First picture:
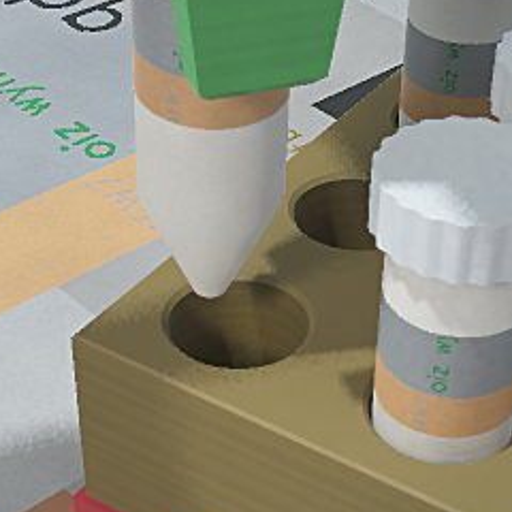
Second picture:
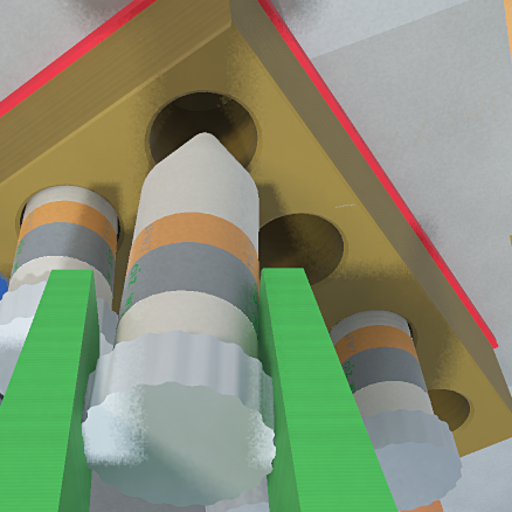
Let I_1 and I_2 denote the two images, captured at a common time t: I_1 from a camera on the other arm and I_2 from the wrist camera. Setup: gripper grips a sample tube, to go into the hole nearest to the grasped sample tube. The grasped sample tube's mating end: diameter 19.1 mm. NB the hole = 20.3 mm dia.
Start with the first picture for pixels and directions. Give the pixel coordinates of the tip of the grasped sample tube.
(210, 285)
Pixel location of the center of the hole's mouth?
(238, 318)
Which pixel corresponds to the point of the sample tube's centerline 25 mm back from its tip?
(211, 139)
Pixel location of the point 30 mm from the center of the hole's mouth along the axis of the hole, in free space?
(238, 138)
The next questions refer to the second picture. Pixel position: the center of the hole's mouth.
(203, 144)
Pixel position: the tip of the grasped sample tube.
(204, 144)
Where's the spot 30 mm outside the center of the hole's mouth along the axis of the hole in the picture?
(208, 245)
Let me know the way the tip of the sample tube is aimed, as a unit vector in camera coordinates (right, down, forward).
[0.06, -0.70, 0.71]
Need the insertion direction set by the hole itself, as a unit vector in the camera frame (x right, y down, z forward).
[-0.01, -0.70, 0.71]
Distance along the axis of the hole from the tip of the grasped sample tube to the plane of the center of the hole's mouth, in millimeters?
6.9 mm
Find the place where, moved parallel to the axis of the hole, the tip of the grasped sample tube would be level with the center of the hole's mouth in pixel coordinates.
(203, 124)
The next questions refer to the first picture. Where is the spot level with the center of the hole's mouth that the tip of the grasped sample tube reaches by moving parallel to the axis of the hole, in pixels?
(210, 324)
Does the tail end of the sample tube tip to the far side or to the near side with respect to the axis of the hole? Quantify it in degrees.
near side, 4°
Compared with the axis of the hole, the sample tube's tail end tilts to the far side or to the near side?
near side
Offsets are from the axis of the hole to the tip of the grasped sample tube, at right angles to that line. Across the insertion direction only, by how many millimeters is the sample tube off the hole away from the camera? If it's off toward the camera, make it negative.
-1.3 mm
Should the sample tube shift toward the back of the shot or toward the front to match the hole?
Toward the back
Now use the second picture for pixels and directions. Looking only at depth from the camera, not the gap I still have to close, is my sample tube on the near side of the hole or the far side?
It's on the near side.
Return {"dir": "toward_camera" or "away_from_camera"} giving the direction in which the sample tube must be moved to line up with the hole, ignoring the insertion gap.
{"dir": "away_from_camera"}
